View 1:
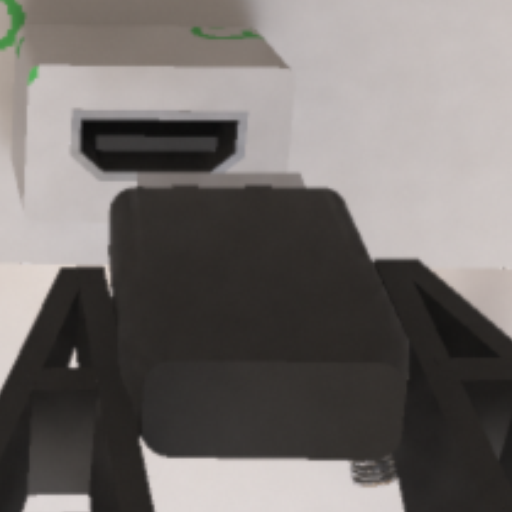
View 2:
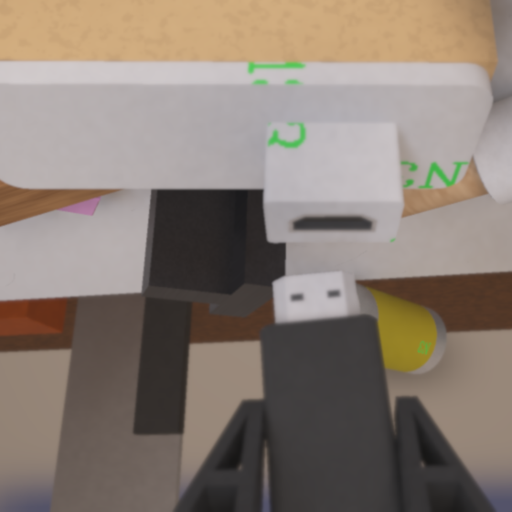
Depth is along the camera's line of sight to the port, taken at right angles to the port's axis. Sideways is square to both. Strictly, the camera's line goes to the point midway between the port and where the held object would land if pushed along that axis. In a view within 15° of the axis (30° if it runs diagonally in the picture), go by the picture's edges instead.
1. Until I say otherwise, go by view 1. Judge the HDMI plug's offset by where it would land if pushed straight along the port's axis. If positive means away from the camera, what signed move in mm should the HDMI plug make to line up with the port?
-2.9 mm
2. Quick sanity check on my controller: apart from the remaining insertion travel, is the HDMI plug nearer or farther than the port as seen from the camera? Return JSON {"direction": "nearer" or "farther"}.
{"direction": "farther"}
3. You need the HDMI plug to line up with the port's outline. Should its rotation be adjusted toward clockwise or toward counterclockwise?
It should be adjusted toward clockwise.
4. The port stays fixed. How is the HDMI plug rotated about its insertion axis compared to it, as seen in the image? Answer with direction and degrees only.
counterclockwise 2 degrees
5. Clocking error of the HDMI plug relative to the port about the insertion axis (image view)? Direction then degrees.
CCW 2 deg
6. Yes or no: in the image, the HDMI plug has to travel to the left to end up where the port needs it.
Yes
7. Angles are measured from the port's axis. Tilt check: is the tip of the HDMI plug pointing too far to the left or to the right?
right
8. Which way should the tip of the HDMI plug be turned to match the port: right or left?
Left
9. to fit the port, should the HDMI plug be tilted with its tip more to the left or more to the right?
left
